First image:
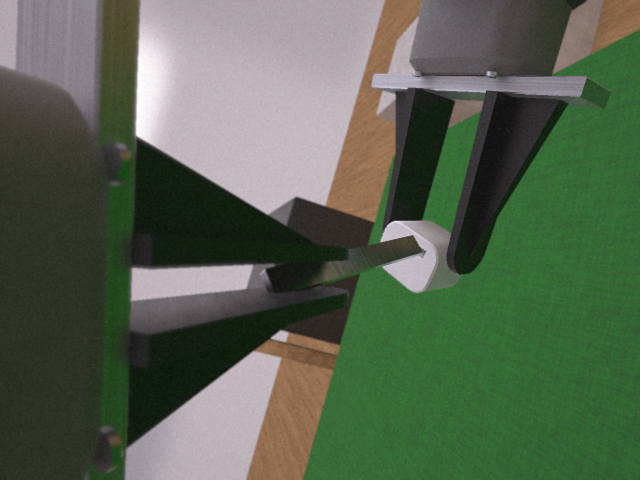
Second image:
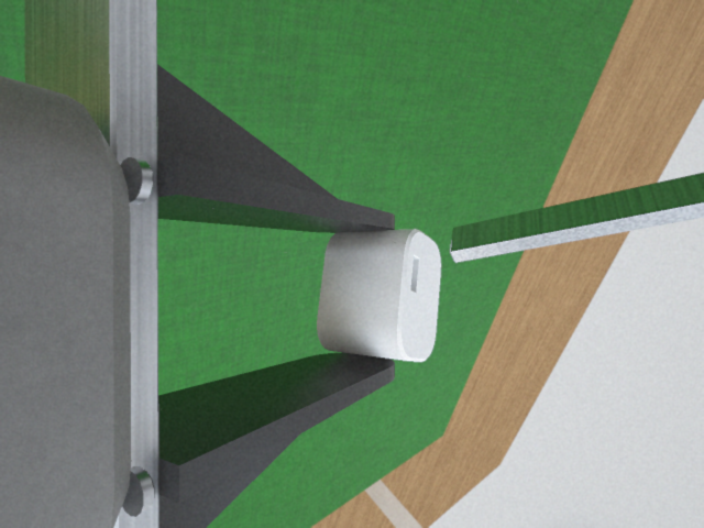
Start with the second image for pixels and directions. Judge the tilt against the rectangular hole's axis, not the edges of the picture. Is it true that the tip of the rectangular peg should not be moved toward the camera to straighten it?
Yes
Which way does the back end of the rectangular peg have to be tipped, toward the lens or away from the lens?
Toward the lens
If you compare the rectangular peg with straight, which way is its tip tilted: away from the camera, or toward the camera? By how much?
Toward the camera, 2 degrees
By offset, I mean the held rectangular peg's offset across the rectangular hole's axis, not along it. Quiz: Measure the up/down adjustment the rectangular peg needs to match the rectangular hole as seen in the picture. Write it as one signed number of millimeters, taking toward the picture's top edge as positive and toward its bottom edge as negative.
-6.6 mm
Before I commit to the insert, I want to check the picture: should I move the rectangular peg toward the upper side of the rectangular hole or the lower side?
Move it toward the lower side in the picture.
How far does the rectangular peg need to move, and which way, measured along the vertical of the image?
6.6 mm toward the bottom
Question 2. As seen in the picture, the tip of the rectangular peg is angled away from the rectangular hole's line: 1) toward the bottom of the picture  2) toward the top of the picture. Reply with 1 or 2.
1
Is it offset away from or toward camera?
Toward
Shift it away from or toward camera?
Away
